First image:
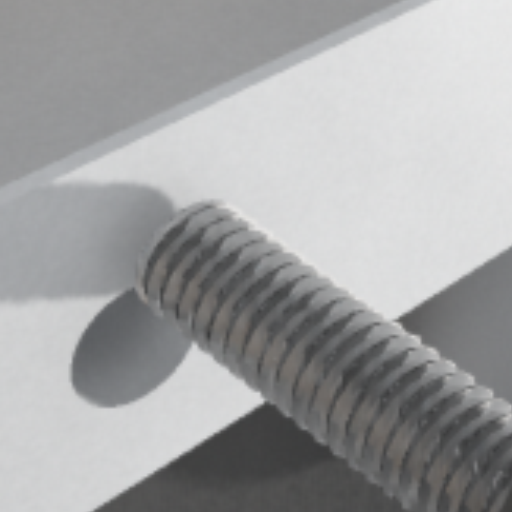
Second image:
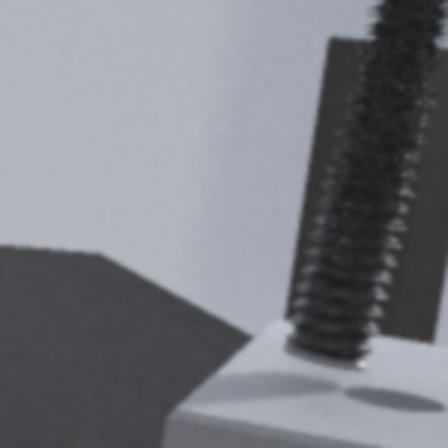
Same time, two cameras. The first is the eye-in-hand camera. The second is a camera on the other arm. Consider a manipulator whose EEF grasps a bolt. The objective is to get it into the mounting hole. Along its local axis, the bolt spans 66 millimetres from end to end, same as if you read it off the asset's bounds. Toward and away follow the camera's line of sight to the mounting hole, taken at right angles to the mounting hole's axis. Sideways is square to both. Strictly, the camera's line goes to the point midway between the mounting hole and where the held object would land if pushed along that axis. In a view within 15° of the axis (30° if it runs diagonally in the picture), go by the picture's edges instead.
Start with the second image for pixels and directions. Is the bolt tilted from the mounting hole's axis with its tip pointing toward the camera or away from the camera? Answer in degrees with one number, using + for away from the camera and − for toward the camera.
-2

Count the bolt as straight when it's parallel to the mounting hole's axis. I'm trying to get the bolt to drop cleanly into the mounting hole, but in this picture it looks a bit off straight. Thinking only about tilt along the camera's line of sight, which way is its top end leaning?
Away from the camera

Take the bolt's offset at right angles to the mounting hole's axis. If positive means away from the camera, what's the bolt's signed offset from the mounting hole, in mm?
+4.6 mm

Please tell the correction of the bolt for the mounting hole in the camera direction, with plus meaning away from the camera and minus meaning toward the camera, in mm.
-4.6 mm

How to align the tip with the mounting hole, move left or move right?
Right

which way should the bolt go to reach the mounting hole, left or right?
right

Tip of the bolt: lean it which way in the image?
Right

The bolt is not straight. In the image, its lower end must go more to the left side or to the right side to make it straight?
right

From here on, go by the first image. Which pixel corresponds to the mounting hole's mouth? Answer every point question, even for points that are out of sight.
(136,343)

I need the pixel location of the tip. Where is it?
(186,252)

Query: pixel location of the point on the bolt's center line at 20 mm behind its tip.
(351,375)

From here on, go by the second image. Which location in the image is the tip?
(324,360)

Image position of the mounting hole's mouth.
(393,399)

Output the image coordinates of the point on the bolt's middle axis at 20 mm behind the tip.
(368,185)

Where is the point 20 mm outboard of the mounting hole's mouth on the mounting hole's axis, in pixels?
(424,217)

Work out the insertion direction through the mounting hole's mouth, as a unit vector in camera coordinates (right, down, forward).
[-0.11, 0.98, 0.19]

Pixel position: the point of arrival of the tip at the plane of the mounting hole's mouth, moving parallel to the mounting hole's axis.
(321,380)

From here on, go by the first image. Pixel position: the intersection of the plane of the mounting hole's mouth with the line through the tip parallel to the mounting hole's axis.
(169,240)

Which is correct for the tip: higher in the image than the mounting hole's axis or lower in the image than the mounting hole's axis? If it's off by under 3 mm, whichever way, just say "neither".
Higher

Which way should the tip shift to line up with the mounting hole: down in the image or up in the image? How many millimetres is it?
Down, 7.5 mm
